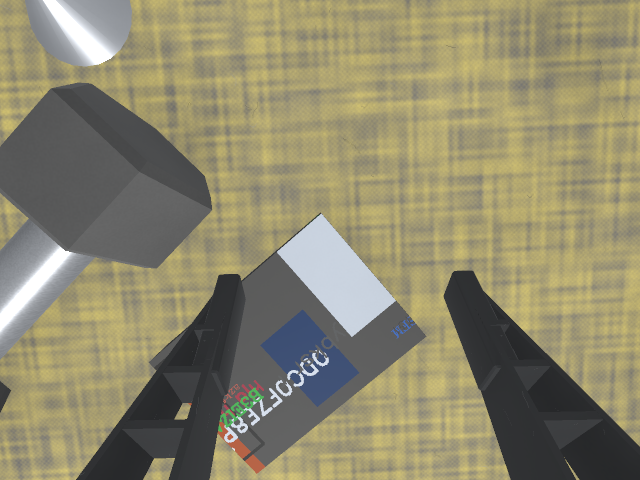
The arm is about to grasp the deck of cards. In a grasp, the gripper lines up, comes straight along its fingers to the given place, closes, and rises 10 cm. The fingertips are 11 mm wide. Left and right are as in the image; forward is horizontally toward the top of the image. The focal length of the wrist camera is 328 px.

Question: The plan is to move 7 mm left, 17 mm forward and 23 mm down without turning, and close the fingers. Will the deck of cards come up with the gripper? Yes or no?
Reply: No

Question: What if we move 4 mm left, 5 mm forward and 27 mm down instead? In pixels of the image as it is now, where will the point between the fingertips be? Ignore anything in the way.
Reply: (330, 257)

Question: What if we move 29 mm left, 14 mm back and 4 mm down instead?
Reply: (265, 320)

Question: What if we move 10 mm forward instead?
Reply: (345, 256)

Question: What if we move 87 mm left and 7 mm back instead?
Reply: (96, 306)
